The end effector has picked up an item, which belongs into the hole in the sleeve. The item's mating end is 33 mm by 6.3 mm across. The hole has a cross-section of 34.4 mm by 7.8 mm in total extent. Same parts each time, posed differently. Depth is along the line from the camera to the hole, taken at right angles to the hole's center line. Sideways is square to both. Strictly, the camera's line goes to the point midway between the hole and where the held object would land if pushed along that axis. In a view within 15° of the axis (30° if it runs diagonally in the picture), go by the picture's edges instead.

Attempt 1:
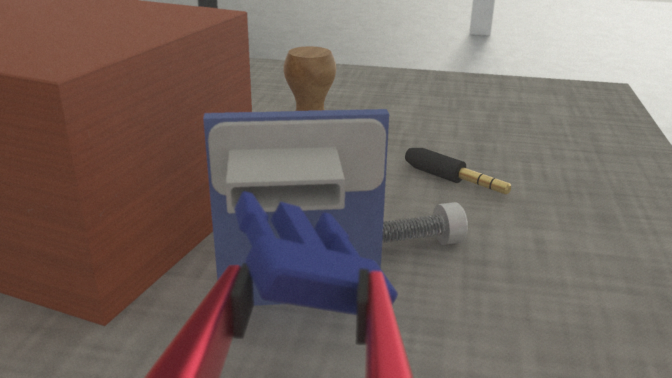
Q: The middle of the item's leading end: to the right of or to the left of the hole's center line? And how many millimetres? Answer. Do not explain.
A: left, 1 mm
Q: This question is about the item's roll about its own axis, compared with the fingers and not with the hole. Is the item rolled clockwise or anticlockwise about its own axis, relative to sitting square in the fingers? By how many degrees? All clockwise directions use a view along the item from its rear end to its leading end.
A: clockwise, 29°
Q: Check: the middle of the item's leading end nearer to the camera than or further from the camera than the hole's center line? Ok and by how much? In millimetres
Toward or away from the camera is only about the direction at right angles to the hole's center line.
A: nearer, 6 mm
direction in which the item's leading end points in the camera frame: [-0.37, -0.50, 0.78]

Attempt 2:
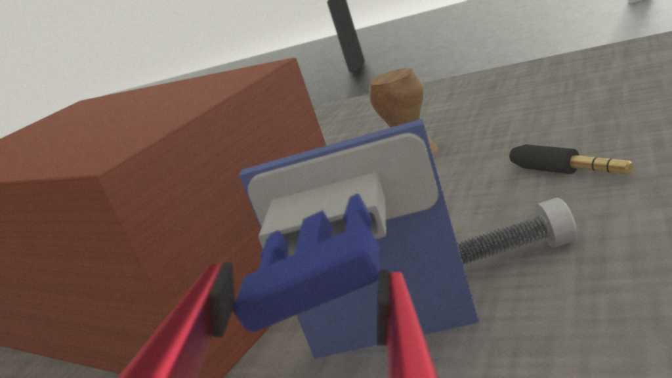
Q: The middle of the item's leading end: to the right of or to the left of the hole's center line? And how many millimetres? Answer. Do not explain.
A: left, 2 mm
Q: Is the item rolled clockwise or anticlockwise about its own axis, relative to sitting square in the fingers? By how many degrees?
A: anticlockwise, 29°
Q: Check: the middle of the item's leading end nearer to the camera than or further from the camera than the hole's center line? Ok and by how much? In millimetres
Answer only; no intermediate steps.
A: nearer, 6 mm
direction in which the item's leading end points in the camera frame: [0.06, -0.41, 0.91]

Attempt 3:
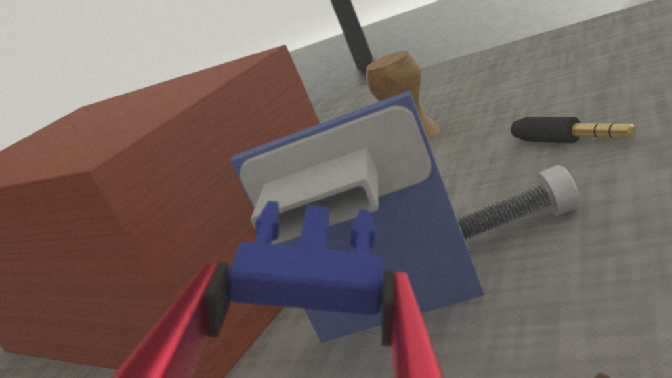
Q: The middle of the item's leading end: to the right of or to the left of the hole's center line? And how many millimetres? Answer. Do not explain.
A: right, 1 mm
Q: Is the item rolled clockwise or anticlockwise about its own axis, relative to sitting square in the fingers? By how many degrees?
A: clockwise, 3°
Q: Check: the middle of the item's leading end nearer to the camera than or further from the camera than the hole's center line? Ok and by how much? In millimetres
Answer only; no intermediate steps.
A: nearer, 3 mm
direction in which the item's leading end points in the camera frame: [0.07, -0.47, 0.88]

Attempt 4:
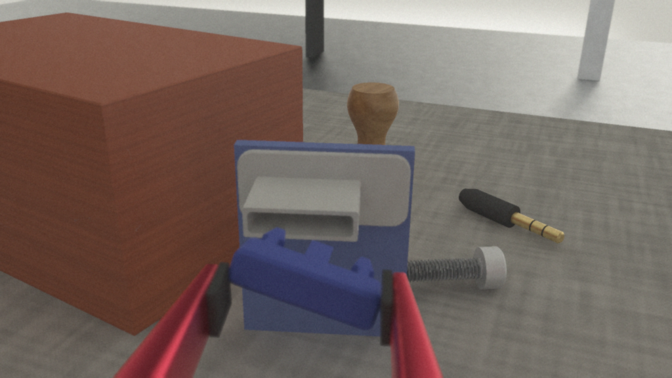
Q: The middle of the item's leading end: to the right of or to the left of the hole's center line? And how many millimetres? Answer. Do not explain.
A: right, 8 mm
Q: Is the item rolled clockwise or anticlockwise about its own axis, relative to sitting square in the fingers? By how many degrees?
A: clockwise, 17°
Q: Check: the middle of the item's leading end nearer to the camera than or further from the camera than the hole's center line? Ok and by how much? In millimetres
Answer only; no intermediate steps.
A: nearer, 2 mm
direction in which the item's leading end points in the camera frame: [0.08, -0.13, 0.99]

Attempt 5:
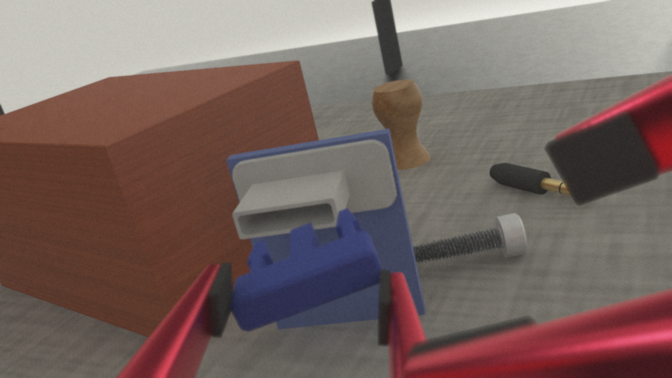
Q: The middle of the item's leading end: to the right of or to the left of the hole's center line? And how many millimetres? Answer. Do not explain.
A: right, 8 mm
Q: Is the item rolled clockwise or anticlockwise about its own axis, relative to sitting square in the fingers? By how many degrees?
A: anticlockwise, 22°
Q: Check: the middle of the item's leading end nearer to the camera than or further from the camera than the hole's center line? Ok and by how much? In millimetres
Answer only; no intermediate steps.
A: nearer, 16 mm
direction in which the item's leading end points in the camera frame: [-0.06, -0.29, 0.95]

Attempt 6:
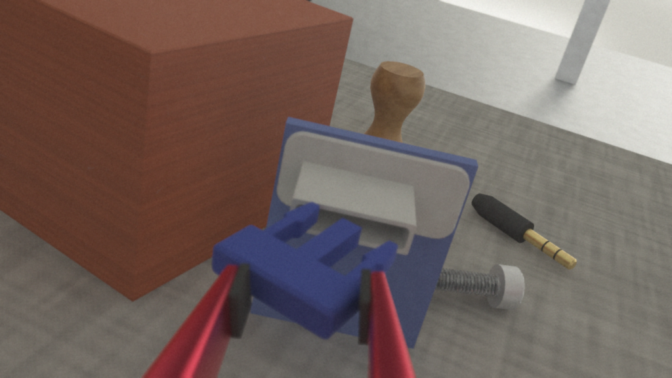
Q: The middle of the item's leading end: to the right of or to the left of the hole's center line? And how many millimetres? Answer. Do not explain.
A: 0 mm
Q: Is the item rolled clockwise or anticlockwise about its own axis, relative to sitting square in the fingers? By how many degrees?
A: clockwise, 11°
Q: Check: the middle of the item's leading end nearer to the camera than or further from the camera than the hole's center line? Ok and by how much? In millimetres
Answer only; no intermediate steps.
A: nearer, 3 mm
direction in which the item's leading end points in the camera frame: [0.55, -0.33, 0.77]
